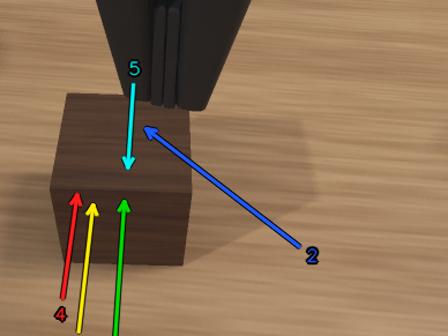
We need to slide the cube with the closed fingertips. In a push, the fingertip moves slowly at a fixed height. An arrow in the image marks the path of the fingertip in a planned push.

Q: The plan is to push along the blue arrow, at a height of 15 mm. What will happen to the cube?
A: It slides, and turns counterclockwise by about 40° (seen from above).
